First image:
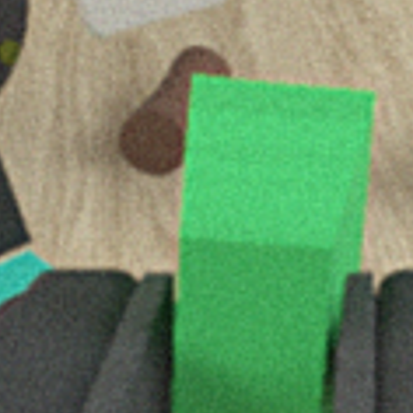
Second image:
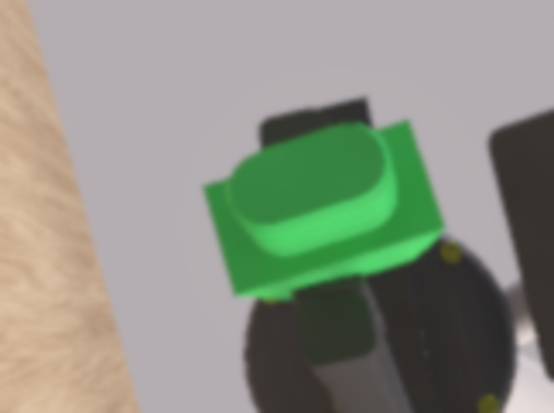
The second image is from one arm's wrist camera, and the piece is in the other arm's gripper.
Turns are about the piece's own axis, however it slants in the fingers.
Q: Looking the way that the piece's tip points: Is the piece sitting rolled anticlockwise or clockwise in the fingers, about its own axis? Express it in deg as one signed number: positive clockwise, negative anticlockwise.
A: 5
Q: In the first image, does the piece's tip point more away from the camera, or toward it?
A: Away
